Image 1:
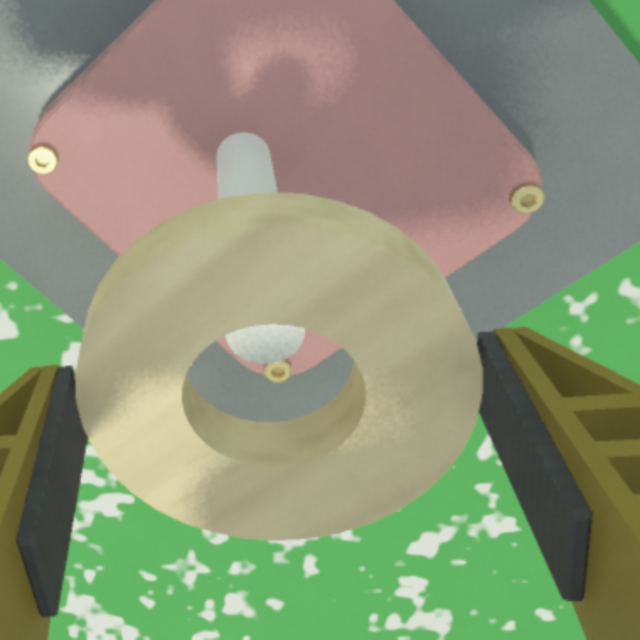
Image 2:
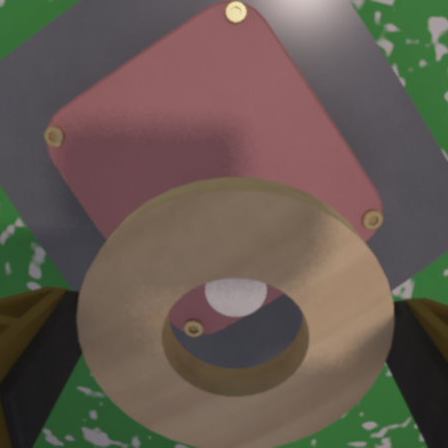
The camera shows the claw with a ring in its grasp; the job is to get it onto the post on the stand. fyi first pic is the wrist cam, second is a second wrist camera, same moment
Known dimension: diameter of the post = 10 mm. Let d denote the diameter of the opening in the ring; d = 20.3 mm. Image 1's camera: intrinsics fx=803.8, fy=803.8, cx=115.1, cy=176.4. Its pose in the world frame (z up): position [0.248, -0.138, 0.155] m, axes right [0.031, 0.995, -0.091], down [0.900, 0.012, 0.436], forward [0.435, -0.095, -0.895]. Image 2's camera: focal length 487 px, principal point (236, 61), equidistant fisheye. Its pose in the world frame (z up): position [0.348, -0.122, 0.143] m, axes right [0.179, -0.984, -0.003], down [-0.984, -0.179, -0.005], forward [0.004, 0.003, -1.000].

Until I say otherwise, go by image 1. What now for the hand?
It's lined up and straight, so guide it straight on.
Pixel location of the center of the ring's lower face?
(267, 357)
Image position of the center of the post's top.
(264, 332)
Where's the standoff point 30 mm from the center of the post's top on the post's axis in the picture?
(288, 525)
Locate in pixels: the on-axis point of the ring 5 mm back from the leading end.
(271, 384)
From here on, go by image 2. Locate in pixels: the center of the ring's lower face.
(235, 316)
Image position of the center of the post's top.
(235, 290)
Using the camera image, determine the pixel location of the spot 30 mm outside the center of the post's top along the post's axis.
(235, 408)
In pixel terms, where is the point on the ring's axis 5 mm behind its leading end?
(235, 333)
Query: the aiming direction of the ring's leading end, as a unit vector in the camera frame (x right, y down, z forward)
[0.00, 0.00, 1.00]
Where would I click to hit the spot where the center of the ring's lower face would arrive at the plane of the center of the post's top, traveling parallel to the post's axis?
(235, 297)
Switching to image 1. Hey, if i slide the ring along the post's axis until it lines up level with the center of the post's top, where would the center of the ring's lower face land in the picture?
(263, 324)
